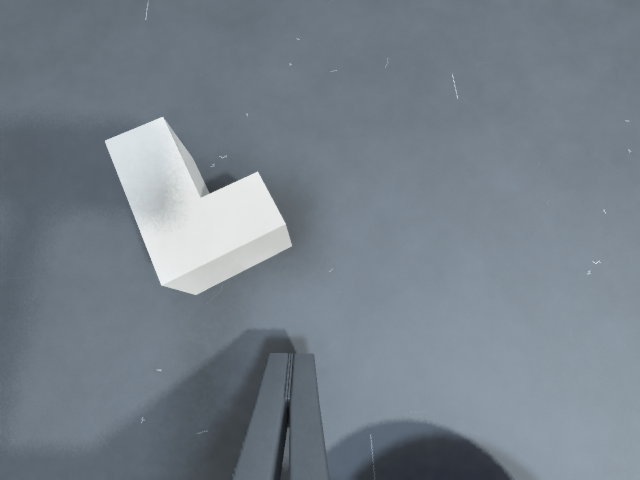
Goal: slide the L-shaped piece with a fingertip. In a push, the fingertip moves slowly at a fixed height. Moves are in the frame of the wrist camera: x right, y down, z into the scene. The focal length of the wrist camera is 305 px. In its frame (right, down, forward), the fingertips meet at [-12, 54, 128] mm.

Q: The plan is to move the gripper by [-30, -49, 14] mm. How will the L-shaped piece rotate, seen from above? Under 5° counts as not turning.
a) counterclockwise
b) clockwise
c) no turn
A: c

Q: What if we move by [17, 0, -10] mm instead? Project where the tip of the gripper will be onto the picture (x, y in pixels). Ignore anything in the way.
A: [334, 379]

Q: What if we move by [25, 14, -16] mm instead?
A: [357, 424]
